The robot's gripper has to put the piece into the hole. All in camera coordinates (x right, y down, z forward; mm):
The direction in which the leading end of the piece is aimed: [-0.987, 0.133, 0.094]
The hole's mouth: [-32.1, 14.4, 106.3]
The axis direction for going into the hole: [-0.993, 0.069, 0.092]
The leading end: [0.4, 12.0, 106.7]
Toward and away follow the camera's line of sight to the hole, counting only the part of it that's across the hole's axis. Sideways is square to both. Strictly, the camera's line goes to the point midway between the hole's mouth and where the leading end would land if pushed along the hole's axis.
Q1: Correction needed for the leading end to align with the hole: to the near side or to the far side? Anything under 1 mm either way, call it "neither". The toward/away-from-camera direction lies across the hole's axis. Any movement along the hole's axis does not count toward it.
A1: Near side
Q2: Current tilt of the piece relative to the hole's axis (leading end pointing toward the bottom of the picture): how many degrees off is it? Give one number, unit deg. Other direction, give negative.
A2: 4
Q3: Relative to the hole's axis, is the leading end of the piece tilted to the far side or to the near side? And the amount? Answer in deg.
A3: 1° to the far side
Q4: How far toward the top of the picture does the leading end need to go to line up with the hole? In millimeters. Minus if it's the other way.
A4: -1
